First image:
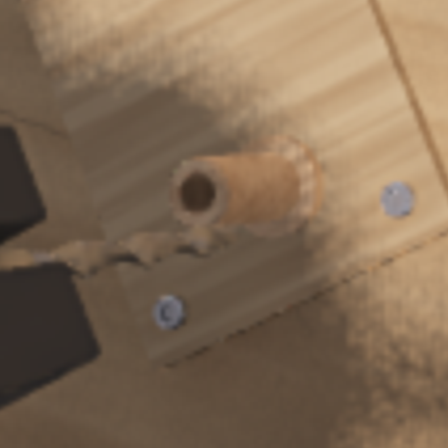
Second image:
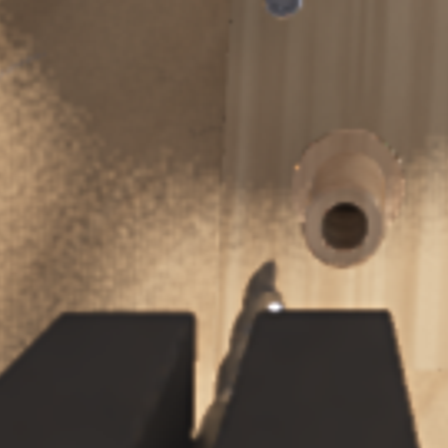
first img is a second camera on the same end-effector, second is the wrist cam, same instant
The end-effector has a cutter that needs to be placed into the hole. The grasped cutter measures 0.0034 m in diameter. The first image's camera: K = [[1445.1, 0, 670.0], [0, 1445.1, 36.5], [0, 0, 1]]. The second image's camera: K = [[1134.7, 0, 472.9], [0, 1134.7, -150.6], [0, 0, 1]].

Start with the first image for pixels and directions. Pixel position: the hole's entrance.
(196, 193)
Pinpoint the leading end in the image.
(226, 239)
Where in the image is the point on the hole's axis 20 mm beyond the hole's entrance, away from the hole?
(60, 206)
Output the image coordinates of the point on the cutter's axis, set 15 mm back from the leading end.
(128, 253)
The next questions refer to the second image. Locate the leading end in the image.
(268, 278)
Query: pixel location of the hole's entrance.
(344, 227)
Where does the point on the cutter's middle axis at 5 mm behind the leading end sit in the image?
(262, 298)
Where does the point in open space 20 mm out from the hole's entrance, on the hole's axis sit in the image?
(336, 305)
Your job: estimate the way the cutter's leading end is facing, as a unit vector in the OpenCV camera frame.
[-0.08, 0.04, 1.00]
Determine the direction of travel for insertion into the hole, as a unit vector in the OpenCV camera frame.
[-0.08, 0.04, 1.00]
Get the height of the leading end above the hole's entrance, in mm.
3.1
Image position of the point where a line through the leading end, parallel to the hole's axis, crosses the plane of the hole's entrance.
(271, 267)
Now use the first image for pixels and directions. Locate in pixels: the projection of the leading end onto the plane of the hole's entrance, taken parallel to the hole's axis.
(244, 236)
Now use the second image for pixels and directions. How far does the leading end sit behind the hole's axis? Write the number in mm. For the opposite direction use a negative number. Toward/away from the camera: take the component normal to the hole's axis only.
+4.6
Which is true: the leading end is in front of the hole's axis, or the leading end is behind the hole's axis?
Behind
